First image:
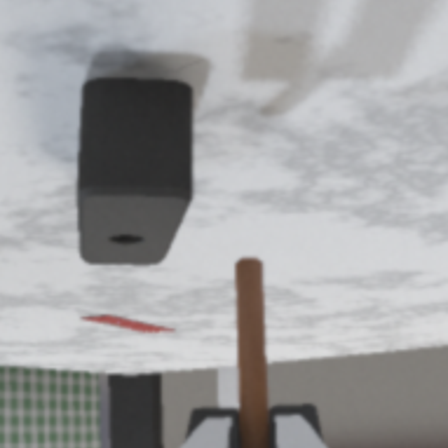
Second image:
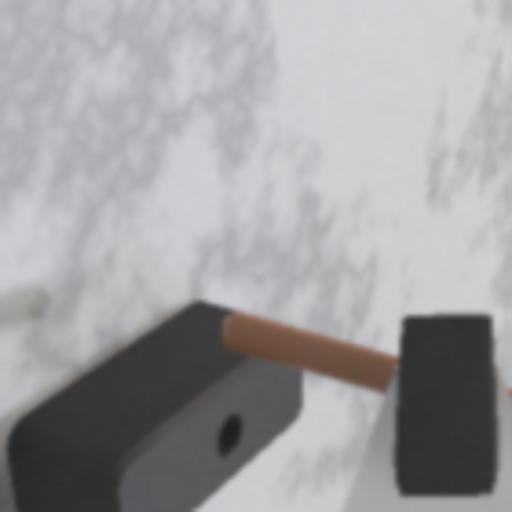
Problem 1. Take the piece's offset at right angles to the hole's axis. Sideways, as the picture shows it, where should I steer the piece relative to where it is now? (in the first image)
Further left
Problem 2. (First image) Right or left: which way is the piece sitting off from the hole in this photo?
right
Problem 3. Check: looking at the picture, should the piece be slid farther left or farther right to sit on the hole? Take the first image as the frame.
Farther left
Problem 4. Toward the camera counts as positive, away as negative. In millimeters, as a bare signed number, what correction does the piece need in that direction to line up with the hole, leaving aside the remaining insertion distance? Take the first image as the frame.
-3.2
